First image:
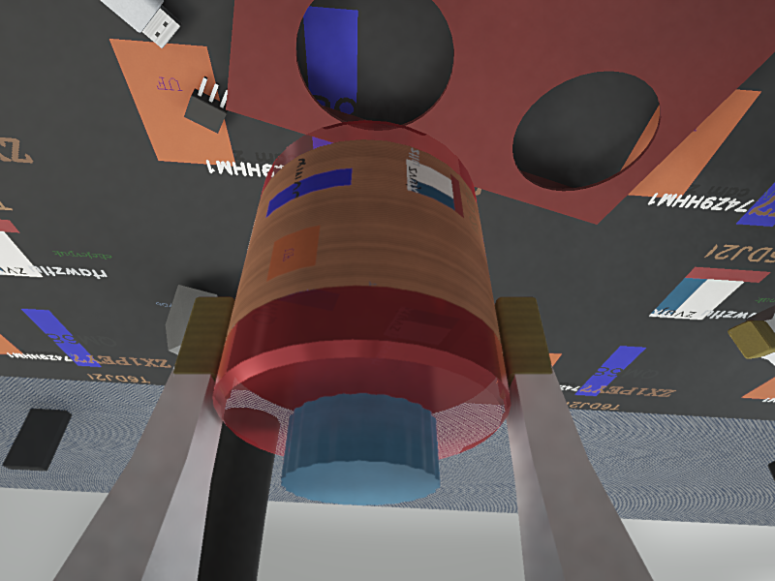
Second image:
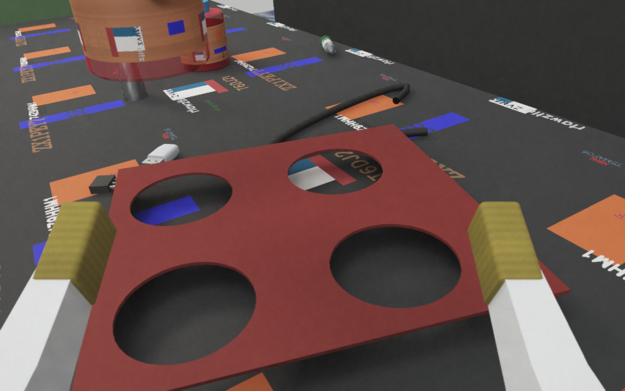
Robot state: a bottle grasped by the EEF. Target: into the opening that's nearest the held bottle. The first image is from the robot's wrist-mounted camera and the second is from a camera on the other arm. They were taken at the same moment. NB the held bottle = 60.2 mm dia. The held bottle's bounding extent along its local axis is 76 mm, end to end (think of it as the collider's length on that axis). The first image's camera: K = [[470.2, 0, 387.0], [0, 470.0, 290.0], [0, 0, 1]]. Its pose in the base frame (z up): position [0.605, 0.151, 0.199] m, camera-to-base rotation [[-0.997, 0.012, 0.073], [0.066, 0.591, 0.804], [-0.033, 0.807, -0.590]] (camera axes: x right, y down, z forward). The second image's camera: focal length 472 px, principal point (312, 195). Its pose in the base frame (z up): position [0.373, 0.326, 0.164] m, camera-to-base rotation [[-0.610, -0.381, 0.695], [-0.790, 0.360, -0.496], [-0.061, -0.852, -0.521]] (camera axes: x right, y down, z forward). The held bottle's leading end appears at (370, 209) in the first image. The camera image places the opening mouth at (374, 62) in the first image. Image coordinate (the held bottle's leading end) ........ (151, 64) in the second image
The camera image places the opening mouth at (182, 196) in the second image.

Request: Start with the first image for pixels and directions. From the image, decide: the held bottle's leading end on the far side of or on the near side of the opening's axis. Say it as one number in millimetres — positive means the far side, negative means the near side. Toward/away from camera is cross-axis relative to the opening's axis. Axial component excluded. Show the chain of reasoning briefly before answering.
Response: The first image: leading end at (370, 209), opening at (374, 62)
The second image: leading end at (151, 64), opening at (182, 196)
Let g be the gap along the axis, d the offset away from the first image's camera, and s the offset to the right in the first image
s ≈ 2.6 mm
In the first image it looks 38.1 mm out along the axis: 0.47 g + 0.88 d - 0.01 s = 38.1
In the second image it looks 70.3 mm out along the axis: 0.87 g - 0.07 d - 0.48 s = 70.3
Solving: g = 82.2 mm, d = -0.6 mm
Answer: -0.6

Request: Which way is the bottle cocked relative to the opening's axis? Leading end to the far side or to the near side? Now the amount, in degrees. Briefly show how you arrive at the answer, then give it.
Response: If it were straight, the bottle would be seen about 44° from end-on
It's seen about 43° from end-on
Its rear end leans 44 - 43 = 1° to the near side, so its leading end points to the far side
Answer: 1 deg to the far side

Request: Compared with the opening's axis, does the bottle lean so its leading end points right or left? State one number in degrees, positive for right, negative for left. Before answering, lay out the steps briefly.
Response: Leading end at (370, 209)
50 mm back along its center line: (365, 363)
If it were straight, that would be at (357, 366)
The difference has a component of 6.9 px right
At about 4.45 px/mm, that's 6.9 / 4.45 = 1.6 mm
Its rear end leans asin(1.6 / 50) = 2° that way, so its leading end points left
Answer: -2
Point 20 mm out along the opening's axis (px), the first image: (372, 91)
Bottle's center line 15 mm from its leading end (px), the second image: (145, 34)
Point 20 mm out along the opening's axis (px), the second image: (175, 168)
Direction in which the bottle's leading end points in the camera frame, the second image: [0.02, 0.85, 0.53]
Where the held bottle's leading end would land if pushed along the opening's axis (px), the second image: (184, 198)
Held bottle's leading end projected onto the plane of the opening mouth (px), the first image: (381, 62)

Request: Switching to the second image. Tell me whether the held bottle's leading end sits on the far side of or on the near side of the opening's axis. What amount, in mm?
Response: 2.5 mm to the near side

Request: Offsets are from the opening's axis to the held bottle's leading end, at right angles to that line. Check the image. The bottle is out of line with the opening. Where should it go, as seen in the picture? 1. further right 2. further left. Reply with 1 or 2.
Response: 2

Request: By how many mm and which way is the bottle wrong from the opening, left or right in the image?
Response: 0.9 mm right
